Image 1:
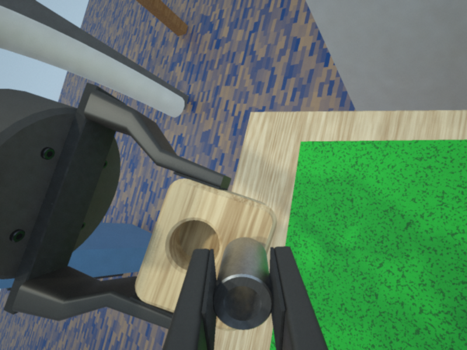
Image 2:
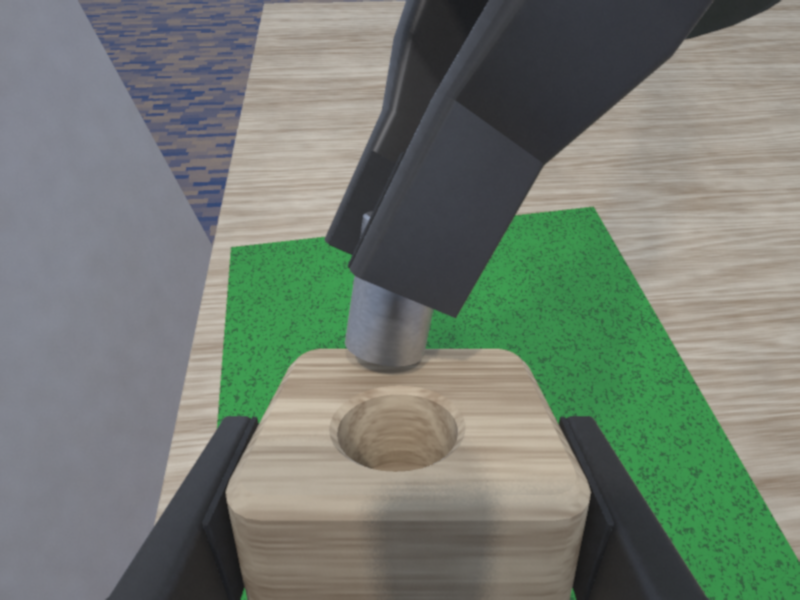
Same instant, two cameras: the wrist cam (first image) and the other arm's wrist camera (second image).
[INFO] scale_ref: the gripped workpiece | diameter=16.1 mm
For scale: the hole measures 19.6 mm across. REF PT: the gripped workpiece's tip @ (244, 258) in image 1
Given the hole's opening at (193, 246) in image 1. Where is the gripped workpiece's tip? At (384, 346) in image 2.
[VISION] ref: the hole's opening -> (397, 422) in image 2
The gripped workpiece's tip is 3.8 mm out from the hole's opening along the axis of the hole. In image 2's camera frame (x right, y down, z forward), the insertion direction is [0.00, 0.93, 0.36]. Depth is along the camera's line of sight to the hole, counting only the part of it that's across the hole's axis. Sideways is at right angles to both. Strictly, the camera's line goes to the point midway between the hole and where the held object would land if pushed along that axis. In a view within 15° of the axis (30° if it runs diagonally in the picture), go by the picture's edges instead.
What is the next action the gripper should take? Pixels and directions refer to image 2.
Tilt the gripped workpiece's rear end 11° left, pivoting on its leading end. Shift the gripped workpiece 2.0 mm right and 19.7 mm closer to the camera. Then guide it straight in.
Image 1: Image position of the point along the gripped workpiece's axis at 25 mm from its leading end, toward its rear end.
(242, 302)
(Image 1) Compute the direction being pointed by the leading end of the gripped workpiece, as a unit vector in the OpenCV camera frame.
[0.05, -0.14, 0.99]
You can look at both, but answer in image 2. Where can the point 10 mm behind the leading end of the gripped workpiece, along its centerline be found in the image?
(393, 300)
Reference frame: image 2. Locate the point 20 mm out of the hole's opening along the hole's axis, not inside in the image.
(396, 308)
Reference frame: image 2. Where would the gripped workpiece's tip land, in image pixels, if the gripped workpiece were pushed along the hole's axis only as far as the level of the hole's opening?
(385, 362)
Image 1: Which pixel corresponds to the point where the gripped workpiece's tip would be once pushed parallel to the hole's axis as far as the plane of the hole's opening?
(244, 255)
